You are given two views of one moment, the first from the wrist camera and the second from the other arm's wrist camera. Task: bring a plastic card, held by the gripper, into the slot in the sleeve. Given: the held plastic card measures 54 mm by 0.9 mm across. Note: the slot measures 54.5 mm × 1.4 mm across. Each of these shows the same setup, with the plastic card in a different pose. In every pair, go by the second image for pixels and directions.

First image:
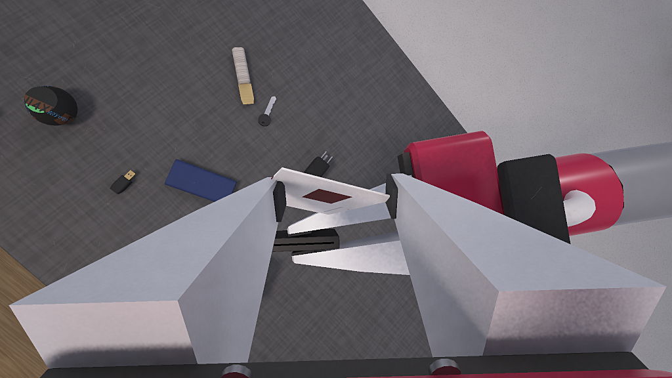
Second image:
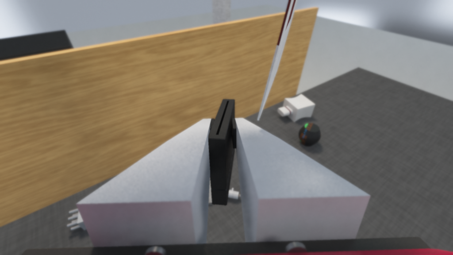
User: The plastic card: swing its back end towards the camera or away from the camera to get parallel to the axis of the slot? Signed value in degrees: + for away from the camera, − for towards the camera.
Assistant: 19
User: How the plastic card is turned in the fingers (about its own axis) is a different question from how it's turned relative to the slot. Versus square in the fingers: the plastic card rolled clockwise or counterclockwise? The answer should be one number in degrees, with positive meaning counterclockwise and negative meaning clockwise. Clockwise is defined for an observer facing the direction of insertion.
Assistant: -11
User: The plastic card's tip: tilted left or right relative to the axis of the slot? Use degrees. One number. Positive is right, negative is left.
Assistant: -7
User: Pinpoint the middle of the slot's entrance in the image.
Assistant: (223, 114)
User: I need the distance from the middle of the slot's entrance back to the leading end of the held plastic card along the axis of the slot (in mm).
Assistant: 15.3 mm

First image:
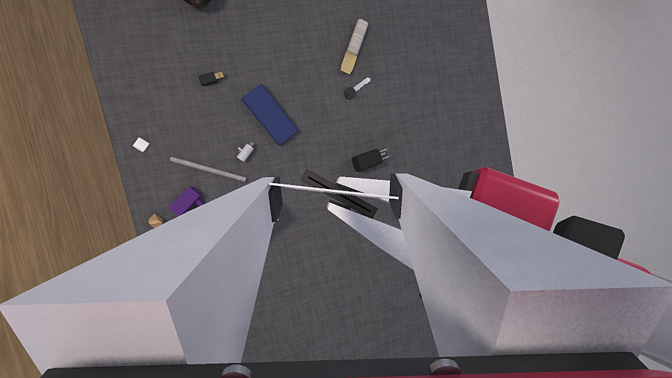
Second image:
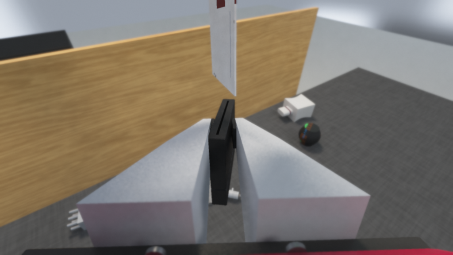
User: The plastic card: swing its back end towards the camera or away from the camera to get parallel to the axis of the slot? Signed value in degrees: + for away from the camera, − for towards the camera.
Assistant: 0
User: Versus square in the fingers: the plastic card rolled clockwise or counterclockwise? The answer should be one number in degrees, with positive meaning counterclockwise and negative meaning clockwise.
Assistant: -8
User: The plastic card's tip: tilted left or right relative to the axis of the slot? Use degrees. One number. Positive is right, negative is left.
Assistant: 0
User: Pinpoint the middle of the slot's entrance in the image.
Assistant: (223, 114)
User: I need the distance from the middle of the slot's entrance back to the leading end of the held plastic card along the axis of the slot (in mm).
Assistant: 20.1 mm

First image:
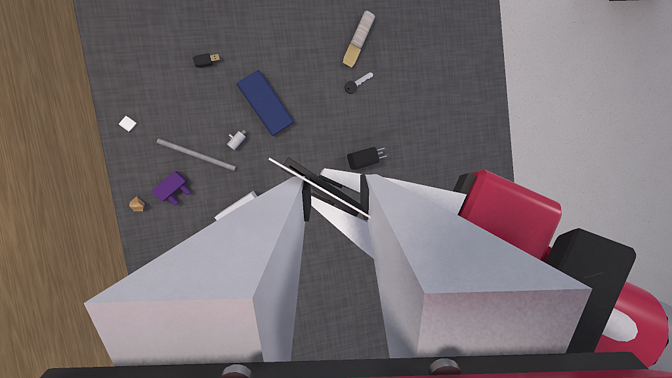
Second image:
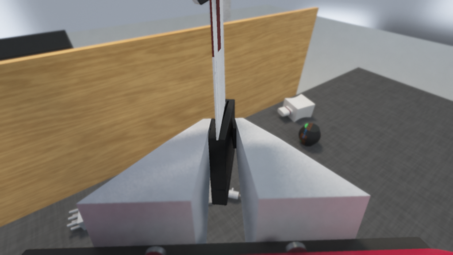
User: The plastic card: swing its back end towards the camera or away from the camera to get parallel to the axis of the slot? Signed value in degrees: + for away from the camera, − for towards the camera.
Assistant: 0
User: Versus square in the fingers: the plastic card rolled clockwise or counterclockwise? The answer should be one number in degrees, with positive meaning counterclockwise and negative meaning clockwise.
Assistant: -32
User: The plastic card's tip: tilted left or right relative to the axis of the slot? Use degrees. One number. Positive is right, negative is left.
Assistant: 0
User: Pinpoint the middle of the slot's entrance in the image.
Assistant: (223, 114)
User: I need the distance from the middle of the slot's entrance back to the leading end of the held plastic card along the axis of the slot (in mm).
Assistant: 0.1 mm

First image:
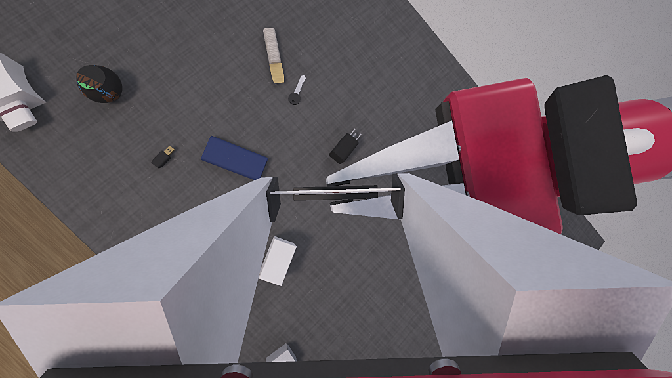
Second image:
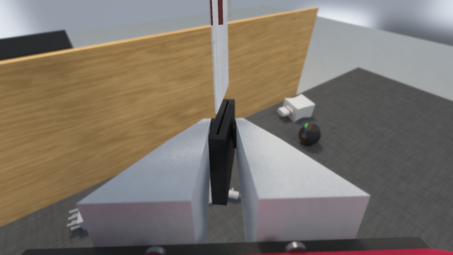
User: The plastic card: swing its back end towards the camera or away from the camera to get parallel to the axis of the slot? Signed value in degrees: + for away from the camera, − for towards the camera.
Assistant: 0
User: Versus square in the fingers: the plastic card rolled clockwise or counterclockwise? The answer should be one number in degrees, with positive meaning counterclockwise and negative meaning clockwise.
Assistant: 0
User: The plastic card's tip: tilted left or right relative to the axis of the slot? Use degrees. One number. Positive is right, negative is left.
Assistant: 0
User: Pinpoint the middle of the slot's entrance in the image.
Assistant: (223, 114)
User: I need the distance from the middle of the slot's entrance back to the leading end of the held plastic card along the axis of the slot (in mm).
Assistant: 12.1 mm

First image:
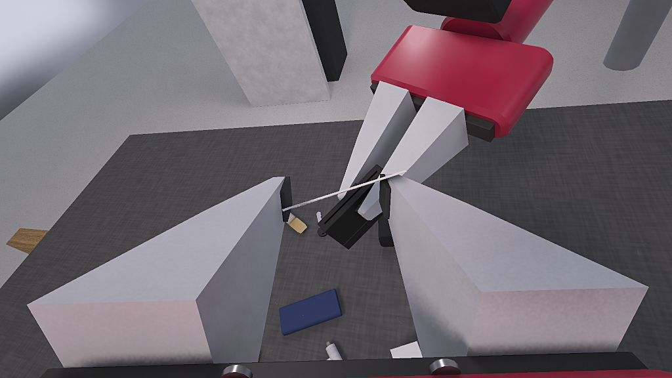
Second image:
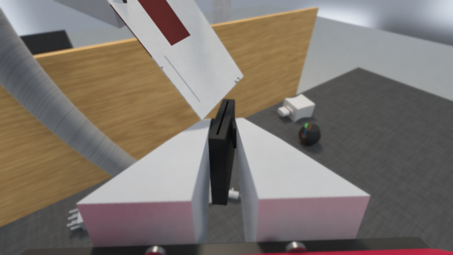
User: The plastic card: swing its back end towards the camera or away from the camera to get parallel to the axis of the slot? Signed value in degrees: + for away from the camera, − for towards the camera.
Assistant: -6
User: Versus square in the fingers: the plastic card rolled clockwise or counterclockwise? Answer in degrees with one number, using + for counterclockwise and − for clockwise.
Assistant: 16
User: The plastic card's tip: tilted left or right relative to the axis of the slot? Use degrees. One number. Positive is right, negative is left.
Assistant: 34
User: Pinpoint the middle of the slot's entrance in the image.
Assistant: (223, 114)
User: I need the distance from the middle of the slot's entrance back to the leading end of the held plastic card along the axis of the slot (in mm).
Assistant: 12.3 mm
